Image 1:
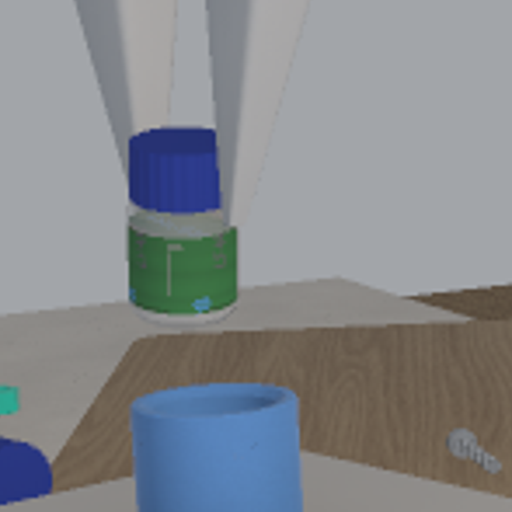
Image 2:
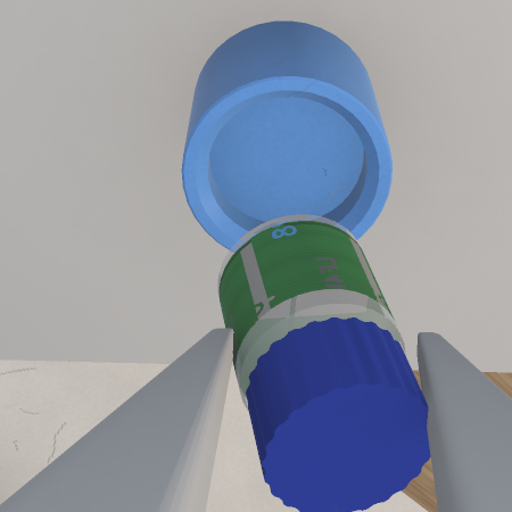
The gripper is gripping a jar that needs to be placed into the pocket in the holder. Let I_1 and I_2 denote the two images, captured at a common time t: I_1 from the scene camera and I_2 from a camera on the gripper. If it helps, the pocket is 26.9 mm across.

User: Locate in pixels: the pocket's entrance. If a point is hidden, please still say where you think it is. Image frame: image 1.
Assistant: [213, 399]

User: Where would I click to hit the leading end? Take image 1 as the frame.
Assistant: [183, 313]

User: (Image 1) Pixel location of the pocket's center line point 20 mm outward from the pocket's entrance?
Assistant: [207, 305]

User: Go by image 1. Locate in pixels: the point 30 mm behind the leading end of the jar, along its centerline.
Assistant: [181, 173]

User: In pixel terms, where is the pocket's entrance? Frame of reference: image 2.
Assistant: [287, 175]

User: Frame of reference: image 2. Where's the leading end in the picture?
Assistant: [289, 269]

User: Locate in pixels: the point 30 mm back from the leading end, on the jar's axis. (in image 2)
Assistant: [337, 411]

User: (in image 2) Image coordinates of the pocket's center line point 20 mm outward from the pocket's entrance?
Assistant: [291, 236]

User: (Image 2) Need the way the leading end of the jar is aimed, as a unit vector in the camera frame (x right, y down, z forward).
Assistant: [-0.23, -0.47, 0.85]

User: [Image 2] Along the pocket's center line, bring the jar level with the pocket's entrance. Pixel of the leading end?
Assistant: [286, 209]

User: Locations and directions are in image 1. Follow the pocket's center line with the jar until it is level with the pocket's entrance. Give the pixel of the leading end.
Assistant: [189, 404]

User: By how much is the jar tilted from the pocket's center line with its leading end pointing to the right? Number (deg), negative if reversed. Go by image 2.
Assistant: -10

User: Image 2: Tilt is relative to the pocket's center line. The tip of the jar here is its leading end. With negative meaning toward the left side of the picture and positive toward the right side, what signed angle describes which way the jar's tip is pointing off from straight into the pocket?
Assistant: -10°

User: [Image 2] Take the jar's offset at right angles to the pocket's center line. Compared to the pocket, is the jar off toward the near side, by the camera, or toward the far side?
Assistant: Toward the far side, 6.3 mm.

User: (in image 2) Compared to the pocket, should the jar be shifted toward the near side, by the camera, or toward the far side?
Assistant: Toward the near side, 6.3 mm.

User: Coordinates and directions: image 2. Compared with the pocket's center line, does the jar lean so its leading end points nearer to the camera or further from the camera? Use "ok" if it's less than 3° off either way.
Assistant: nearer

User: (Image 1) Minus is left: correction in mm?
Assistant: 5.0 mm

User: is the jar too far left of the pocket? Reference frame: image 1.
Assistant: yes

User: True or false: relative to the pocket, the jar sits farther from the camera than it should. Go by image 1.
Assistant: False

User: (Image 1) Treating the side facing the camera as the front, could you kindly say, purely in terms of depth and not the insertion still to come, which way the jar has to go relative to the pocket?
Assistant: Toward the back
